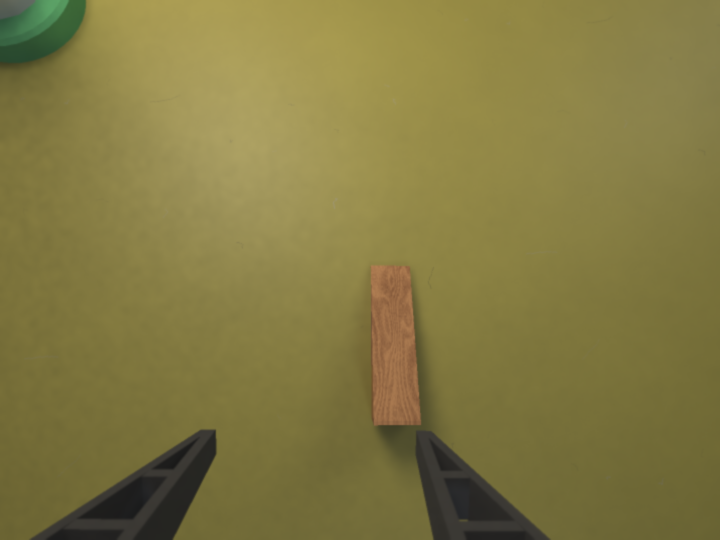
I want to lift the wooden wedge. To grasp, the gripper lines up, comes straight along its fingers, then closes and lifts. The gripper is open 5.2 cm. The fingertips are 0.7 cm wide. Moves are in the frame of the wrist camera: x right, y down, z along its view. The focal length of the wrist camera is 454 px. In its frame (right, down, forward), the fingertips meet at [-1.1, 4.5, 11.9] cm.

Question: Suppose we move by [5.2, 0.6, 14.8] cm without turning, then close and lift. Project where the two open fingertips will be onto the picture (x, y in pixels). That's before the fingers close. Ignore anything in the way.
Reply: [385, 357] and [473, 357]

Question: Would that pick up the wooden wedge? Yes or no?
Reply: No
